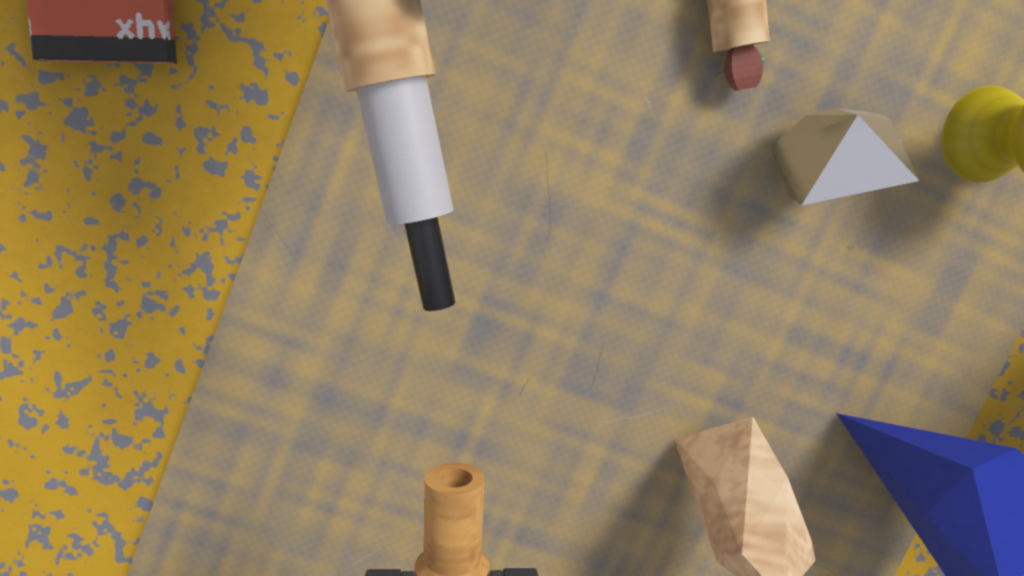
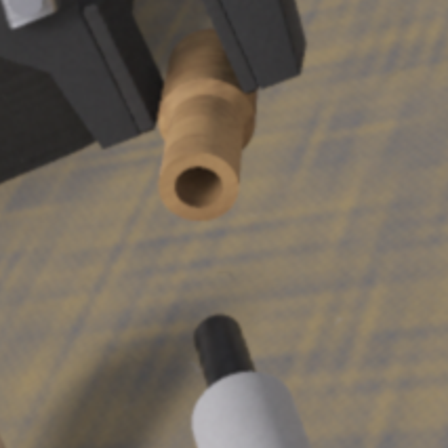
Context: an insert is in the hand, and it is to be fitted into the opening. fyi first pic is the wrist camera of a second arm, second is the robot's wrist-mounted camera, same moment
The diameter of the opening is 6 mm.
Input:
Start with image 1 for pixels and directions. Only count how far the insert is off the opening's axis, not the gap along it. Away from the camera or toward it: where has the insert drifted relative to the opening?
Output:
Away from it
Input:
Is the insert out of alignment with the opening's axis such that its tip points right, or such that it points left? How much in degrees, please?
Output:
13° right
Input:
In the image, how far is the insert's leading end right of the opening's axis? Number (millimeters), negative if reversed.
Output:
-3.0
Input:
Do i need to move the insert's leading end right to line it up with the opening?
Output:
Yes
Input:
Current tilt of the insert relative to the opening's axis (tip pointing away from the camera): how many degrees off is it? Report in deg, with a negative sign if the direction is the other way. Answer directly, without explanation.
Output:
-5
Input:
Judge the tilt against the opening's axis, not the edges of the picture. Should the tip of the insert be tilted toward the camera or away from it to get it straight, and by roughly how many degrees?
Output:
Away from the camera, 5°
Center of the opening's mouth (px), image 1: (454, 477)
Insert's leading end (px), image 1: (439, 306)
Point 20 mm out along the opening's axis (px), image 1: (457, 366)
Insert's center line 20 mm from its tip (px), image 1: (412, 181)
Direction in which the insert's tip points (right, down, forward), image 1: [0.19, 0.96, 0.22]
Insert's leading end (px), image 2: (216, 334)
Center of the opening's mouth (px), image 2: (198, 187)
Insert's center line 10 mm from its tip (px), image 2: (234, 388)
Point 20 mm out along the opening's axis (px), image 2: (187, 277)
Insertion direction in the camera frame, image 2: [-0.07, -0.43, 0.90]
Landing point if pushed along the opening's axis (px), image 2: (229, 195)
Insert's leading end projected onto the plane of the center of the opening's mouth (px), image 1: (436, 469)
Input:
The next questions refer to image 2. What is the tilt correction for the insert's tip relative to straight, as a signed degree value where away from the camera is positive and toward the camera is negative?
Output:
-3°
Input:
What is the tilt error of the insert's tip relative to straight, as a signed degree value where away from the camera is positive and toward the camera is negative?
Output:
+3°
